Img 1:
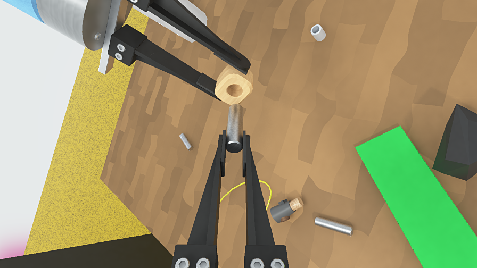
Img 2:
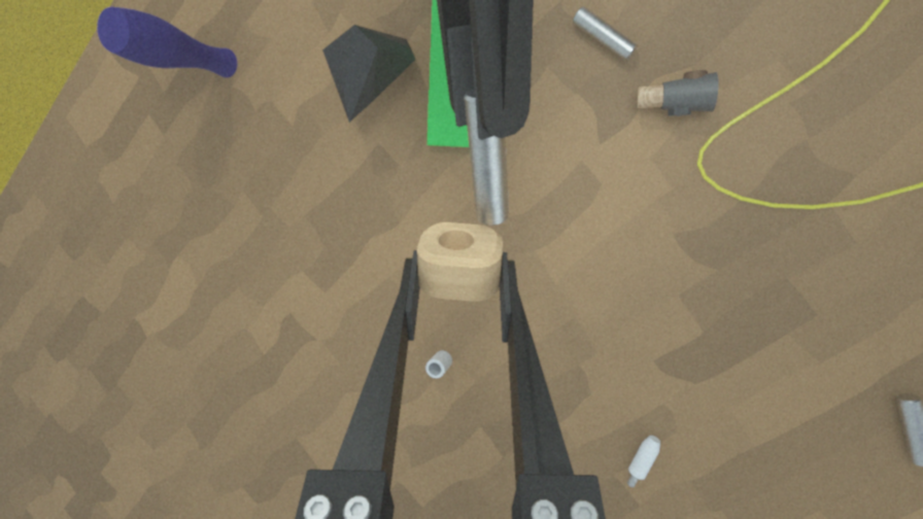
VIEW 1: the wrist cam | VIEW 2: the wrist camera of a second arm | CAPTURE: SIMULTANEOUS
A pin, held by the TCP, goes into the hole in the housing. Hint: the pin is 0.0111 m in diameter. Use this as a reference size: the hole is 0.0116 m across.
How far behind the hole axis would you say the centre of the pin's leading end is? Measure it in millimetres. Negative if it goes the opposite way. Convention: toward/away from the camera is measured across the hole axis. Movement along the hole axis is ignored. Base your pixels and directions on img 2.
8.9

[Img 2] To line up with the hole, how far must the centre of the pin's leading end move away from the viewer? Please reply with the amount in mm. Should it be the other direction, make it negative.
-8.9

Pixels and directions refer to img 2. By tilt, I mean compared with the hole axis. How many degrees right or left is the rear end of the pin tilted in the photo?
7.2° left.
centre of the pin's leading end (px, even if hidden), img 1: (236, 109)
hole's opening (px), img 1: (234, 91)
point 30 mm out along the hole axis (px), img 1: (230, 120)
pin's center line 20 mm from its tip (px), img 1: (235, 125)
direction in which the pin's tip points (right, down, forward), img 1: [0.02, -0.67, 0.74]
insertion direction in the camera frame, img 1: [0.07, -0.75, 0.66]
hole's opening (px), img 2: (456, 238)
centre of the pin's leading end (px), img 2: (492, 217)
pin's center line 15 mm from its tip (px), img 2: (489, 177)
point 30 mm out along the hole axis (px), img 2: (457, 152)
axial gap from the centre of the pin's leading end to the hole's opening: 3.2 mm
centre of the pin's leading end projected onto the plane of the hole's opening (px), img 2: (492, 225)
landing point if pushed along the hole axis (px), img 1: (236, 106)

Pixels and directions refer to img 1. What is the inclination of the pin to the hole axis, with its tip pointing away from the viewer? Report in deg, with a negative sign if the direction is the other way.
7.0
